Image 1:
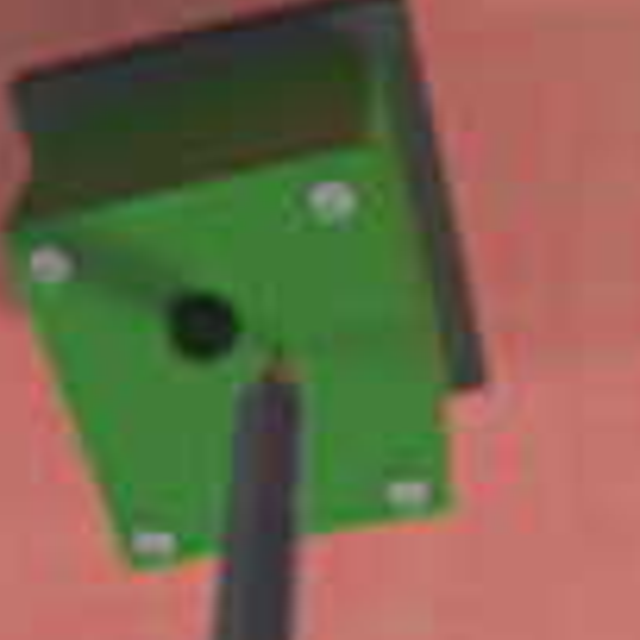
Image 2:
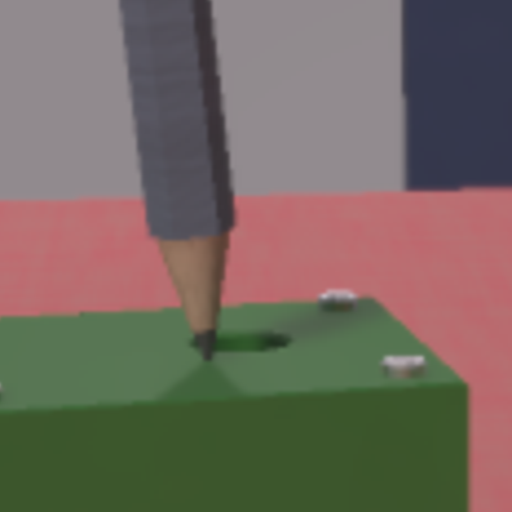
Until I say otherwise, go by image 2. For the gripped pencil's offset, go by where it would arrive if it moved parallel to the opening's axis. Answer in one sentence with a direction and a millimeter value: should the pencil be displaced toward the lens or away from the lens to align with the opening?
It should be displaced 10 mm away from the lens.
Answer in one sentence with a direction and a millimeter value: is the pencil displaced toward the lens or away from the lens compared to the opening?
It is displaced 10 mm toward the lens.
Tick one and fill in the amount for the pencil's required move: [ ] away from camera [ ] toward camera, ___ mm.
Away from camera, 10 mm
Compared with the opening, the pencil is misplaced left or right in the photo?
Left
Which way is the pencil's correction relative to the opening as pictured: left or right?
Right
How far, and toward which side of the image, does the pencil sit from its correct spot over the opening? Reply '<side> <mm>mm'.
left 3mm
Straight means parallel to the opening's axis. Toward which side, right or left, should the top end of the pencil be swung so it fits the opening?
right
